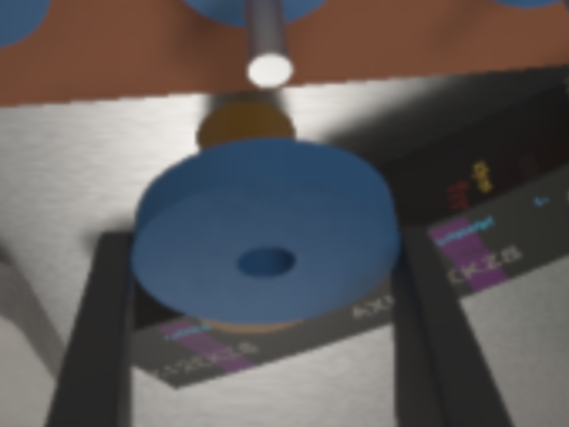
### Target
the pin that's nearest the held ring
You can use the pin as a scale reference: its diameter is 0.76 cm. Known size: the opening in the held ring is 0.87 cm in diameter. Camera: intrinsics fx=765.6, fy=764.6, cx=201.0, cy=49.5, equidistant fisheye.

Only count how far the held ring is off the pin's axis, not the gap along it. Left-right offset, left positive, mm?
3.1 mm
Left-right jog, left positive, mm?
-3.1 mm
